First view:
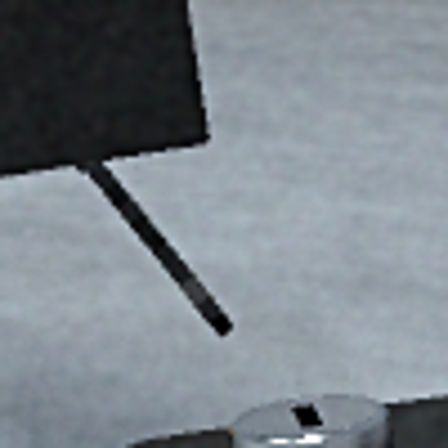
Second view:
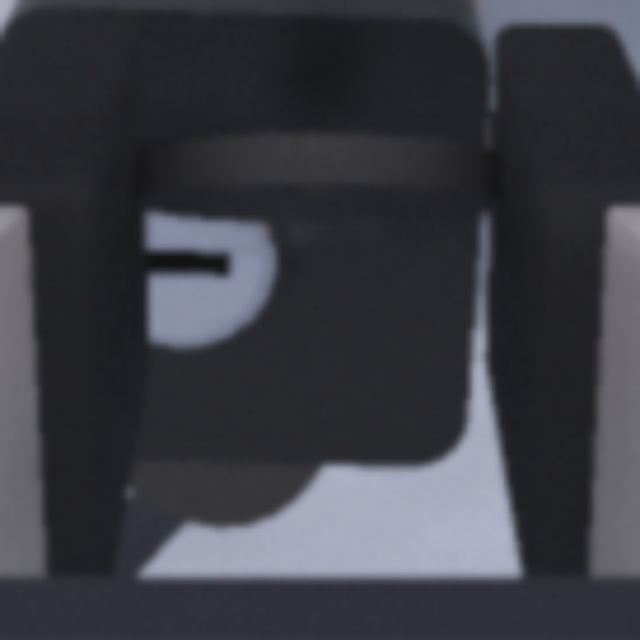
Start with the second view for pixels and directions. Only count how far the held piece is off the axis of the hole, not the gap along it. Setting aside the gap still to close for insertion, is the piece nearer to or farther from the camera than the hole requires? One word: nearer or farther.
nearer
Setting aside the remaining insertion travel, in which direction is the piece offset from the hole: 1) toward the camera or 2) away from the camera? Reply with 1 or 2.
1
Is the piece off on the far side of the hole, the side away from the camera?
No
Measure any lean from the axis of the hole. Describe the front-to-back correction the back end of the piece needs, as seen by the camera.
Leaning away from the camera
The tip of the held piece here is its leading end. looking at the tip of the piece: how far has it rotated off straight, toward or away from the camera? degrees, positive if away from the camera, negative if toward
+29°
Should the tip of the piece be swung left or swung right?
It should be swung left.
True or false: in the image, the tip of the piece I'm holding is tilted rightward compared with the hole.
True
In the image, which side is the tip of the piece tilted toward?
Right
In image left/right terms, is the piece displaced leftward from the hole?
No
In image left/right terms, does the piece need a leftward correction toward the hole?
Yes
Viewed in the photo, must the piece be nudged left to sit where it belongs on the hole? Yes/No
Yes
